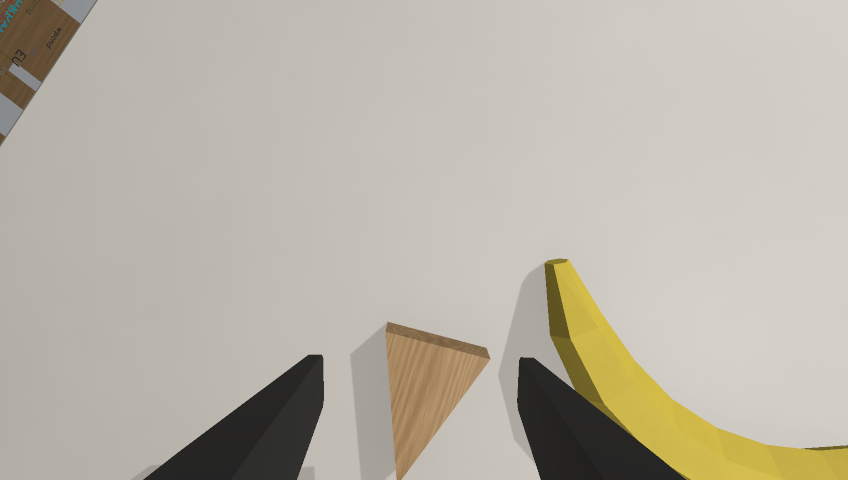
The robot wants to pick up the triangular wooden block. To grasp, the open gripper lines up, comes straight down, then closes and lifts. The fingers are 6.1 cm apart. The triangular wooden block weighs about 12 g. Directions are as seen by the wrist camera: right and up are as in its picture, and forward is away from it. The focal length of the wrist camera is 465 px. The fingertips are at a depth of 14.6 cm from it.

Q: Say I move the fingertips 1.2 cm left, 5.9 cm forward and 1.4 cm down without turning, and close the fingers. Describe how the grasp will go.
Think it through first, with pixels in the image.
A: Open fingertips: (326, 369) and (464, 371)
Their height above the table: 0.6 cm
Way in: a finger hits the triangular wooden block at (473, 362).
Answer: A finger hits the triangular wooden block on the way in.
